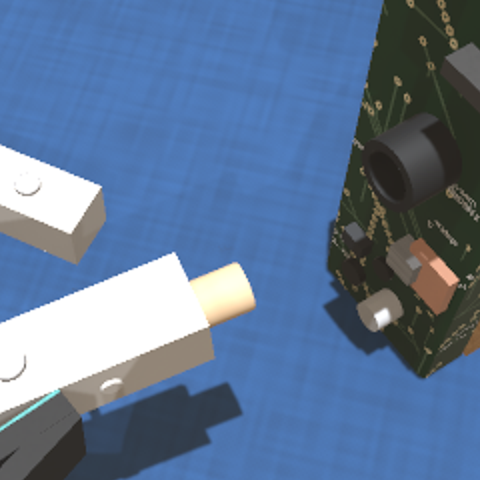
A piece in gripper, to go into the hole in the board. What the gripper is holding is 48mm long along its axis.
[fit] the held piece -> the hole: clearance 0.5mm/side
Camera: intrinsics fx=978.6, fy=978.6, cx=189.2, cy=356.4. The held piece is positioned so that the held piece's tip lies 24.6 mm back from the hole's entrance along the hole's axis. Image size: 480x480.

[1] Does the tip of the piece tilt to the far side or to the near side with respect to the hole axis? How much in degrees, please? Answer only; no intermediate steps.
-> near side, 10 degrees
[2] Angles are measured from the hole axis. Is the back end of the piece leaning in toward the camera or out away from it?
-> away
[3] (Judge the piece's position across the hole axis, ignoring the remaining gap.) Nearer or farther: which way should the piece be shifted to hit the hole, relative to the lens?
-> Nearer
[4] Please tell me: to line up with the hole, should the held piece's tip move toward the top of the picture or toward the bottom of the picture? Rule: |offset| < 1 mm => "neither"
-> up
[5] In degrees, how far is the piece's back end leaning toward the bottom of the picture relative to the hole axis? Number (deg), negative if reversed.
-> -7
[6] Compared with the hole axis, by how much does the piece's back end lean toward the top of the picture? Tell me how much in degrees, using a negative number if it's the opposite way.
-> 7
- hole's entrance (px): (386, 177)
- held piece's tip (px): (245, 285)
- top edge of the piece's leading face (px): (236, 262)
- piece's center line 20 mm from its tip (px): (116, 339)
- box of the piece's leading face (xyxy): [235, 262, 256, 309]
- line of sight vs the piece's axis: 81 degrees
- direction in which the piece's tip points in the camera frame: [0.92, -0.38, 0.07]
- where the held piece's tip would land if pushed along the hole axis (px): (381, 206)
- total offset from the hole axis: 6.5 mm
